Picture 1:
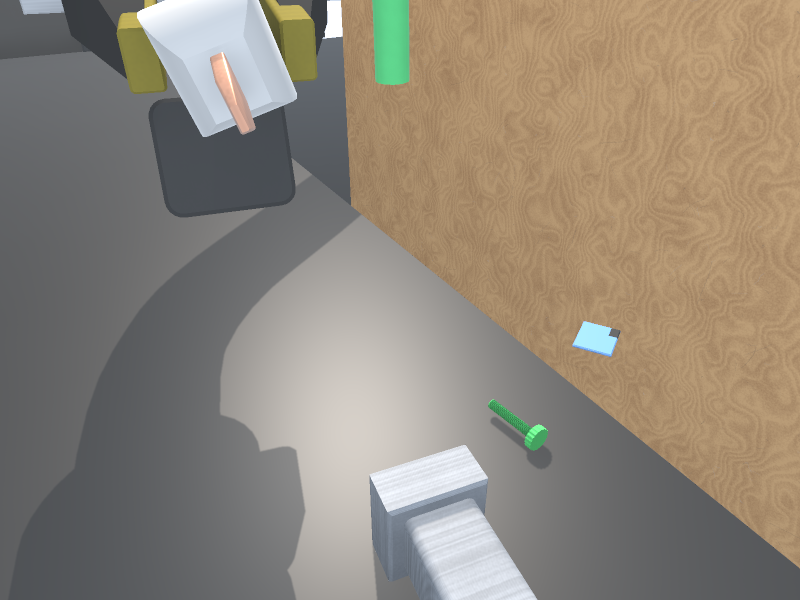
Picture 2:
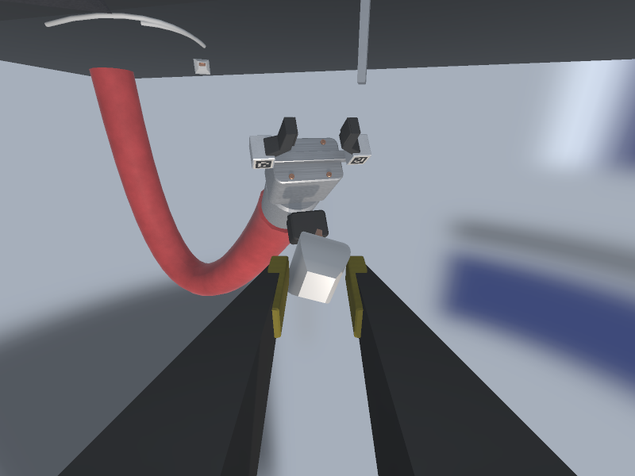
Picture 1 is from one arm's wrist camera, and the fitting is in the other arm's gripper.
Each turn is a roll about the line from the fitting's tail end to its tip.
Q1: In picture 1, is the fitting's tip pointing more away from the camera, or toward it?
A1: toward

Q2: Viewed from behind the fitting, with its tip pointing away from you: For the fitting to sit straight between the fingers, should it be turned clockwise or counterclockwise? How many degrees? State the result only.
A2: counterclockwise, 18°

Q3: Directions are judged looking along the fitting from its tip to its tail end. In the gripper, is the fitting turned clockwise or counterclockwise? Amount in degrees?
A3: counterclockwise, 18°

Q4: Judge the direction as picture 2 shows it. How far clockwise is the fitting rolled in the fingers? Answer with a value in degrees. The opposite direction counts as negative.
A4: 18
